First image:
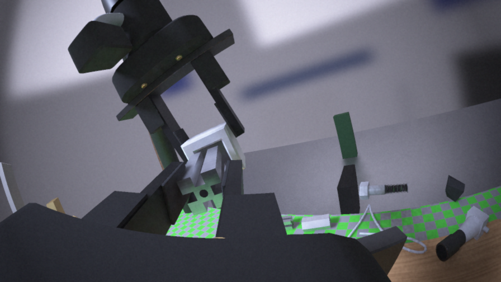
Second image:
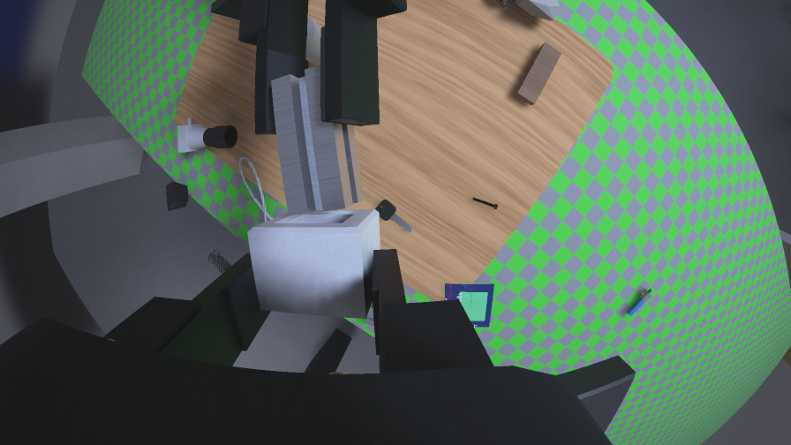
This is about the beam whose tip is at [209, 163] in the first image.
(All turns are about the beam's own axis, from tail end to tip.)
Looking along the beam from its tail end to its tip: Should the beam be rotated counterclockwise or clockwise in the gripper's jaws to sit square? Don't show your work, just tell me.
clockwise

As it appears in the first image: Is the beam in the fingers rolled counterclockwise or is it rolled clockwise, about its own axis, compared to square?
counterclockwise
